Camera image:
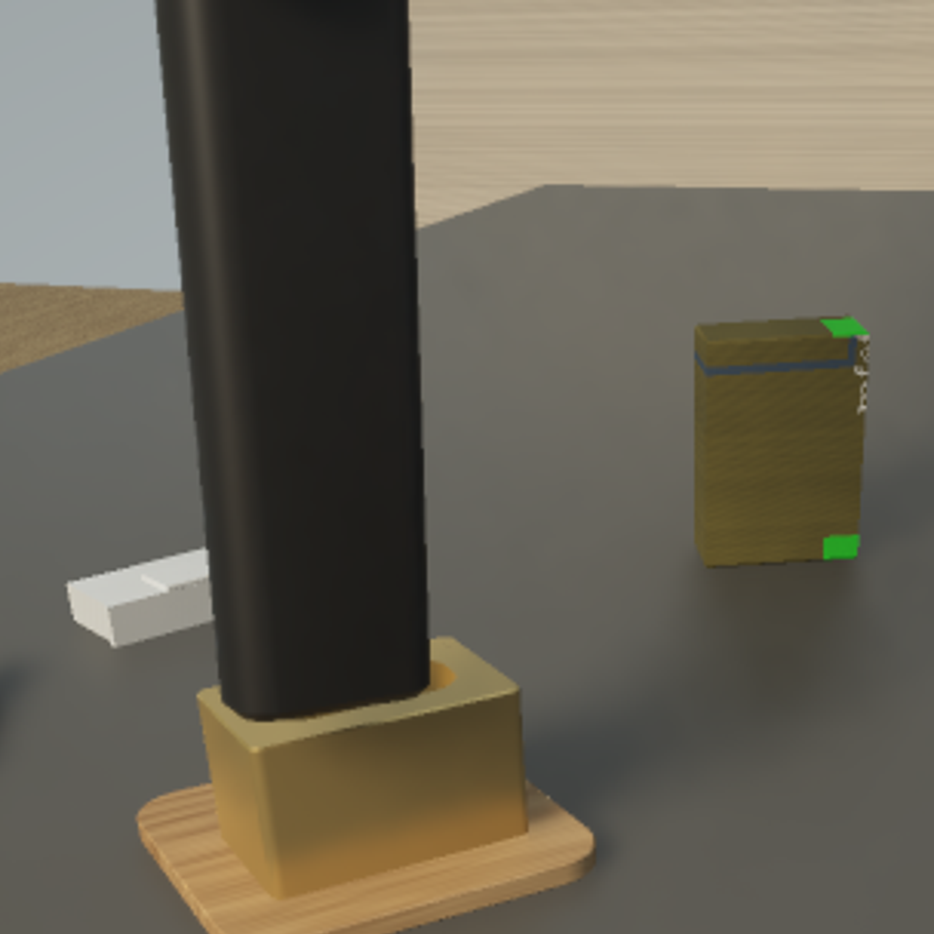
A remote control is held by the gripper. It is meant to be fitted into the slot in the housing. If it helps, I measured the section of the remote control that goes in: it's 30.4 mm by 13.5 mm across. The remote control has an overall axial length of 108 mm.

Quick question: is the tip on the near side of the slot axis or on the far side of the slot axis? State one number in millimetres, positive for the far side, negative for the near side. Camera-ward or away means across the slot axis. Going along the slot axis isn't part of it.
-27
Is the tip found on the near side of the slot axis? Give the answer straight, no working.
yes
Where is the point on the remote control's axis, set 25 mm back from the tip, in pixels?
[316, 519]
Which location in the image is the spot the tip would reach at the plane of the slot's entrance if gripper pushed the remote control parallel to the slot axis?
[335, 759]
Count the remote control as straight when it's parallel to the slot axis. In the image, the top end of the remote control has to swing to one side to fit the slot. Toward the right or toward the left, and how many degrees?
Toward the left, 3.6°
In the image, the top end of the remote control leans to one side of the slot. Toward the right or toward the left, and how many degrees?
Toward the right, 3.6°
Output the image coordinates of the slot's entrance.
[357, 689]
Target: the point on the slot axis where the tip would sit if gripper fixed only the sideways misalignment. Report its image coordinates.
[350, 633]
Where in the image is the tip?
[328, 700]
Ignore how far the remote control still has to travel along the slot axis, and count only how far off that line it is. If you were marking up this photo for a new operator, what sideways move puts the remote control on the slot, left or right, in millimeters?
Right, 5 mm
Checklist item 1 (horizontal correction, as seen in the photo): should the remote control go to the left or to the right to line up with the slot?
Right
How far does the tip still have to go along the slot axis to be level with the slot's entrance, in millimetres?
9 mm
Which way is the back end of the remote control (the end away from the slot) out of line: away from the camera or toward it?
Away from the camera
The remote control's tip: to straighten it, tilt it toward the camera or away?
Away, by 4.6°.
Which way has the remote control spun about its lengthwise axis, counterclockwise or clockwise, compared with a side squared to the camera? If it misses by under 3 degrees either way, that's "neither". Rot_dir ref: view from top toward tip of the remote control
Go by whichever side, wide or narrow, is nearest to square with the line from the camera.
counterclockwise
